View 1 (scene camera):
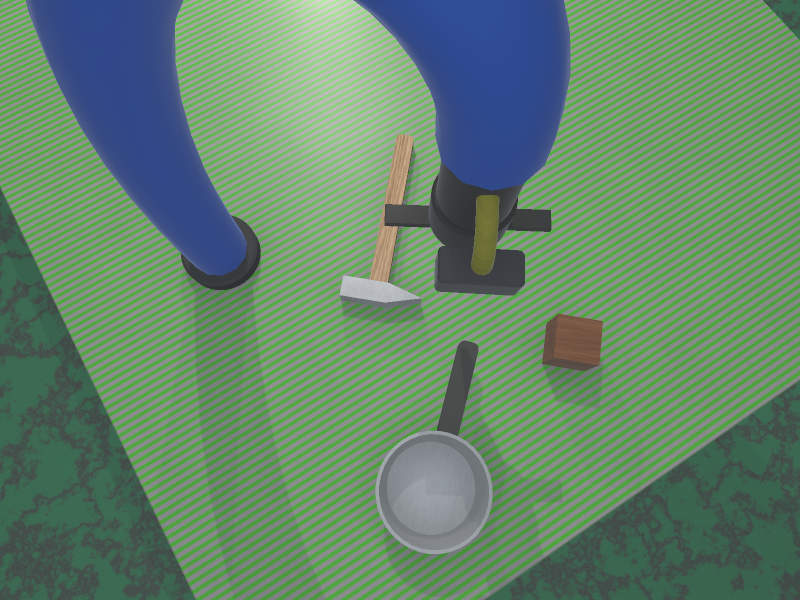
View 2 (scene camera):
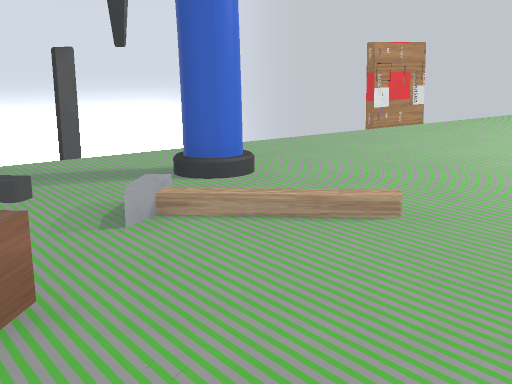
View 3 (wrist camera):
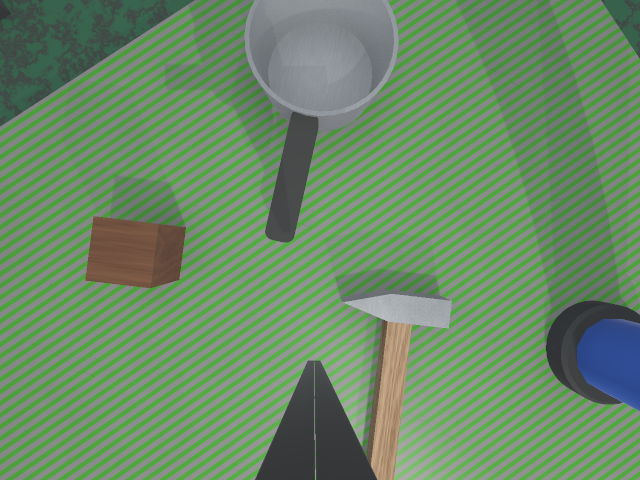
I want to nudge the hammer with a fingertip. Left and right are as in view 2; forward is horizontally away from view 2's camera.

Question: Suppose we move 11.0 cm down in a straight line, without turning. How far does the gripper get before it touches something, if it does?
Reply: All the way
